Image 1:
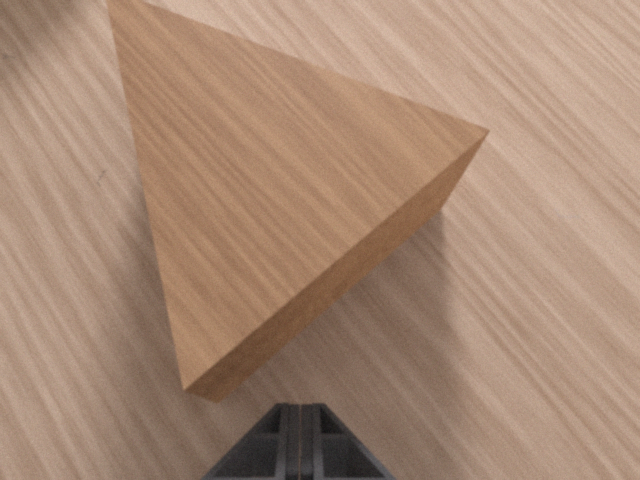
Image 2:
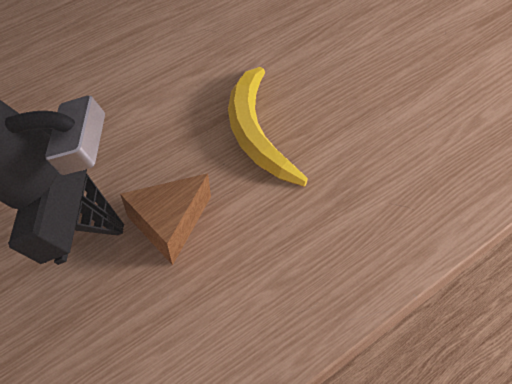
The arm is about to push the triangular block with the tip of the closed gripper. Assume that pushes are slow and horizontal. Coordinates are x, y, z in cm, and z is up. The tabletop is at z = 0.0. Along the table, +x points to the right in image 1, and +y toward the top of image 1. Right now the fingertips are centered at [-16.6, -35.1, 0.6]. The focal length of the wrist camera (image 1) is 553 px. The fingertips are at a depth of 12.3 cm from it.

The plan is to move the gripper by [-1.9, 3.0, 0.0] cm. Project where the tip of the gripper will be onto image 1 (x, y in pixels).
[222, 287]

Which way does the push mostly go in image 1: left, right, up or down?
up

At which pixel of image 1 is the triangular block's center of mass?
[265, 194]

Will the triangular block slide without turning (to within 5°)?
No

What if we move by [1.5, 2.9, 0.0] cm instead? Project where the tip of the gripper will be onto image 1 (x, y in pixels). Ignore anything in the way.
[365, 290]

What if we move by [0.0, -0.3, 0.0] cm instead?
[300, 432]
